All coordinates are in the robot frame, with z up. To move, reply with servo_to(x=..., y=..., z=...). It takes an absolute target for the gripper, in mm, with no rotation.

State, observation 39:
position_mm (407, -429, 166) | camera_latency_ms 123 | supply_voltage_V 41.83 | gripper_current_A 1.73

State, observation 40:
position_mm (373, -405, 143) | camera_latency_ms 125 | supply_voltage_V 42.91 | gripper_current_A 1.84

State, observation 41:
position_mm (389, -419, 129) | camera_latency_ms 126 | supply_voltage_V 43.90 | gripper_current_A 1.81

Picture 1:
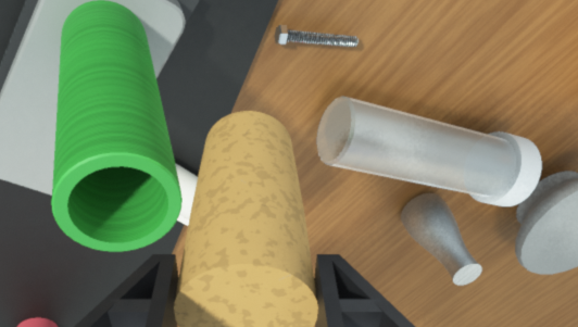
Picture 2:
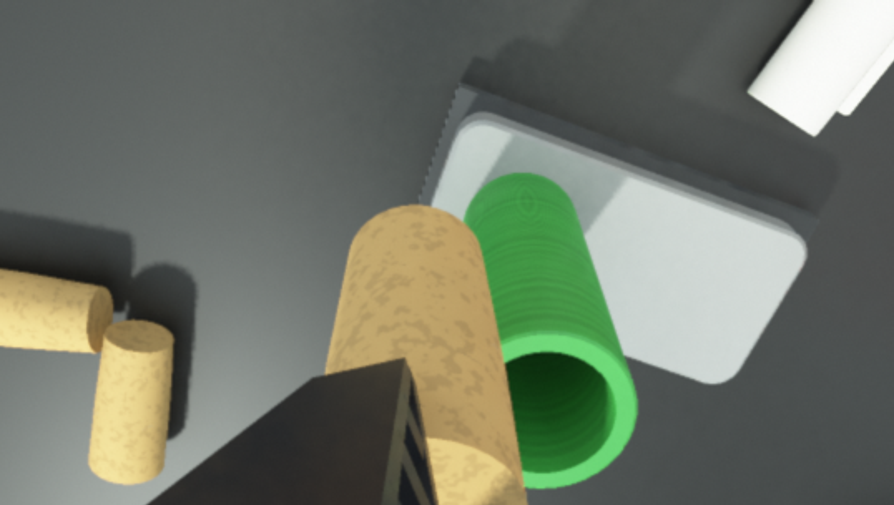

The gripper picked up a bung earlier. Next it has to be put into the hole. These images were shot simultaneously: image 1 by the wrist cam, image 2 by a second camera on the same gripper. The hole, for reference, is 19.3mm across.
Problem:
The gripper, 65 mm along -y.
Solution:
servo_to(x=389, y=-484, z=129)
